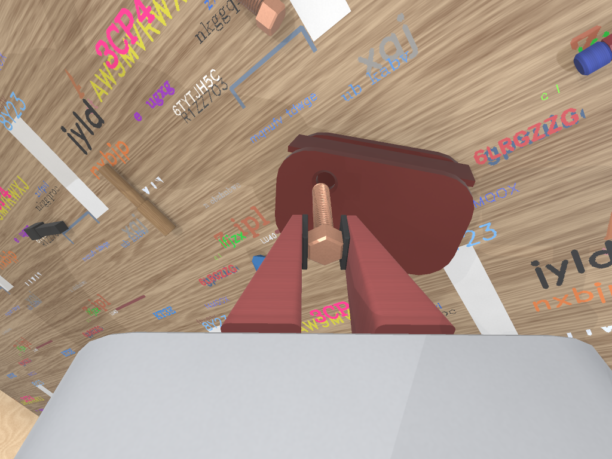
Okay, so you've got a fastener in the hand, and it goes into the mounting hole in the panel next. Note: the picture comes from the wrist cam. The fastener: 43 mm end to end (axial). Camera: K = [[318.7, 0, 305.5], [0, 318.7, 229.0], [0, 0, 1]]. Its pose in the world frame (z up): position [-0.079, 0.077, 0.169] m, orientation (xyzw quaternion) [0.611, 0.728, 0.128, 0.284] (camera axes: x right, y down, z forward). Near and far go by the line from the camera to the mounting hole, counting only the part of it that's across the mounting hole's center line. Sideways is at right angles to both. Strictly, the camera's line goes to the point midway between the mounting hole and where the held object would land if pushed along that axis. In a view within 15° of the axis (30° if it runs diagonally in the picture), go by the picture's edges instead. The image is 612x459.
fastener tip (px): [320, 190]
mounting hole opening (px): [324, 182]
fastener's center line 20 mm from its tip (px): [322, 215]
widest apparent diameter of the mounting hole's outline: 20 px
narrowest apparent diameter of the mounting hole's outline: 17 px
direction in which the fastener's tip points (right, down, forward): [0.00, -0.62, 0.79]
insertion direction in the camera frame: [0.26, -0.53, 0.81]
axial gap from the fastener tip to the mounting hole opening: 9 mm
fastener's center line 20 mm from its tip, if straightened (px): [310, 211]
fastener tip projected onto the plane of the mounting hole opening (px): [324, 182]
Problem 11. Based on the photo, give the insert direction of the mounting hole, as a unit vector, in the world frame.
[0.00, 0.00, -1.00]
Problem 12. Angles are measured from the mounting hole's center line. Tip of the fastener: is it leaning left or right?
Left.
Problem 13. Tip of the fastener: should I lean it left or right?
Right.
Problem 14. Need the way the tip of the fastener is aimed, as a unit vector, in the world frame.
[-0.06, -0.27, -0.96]
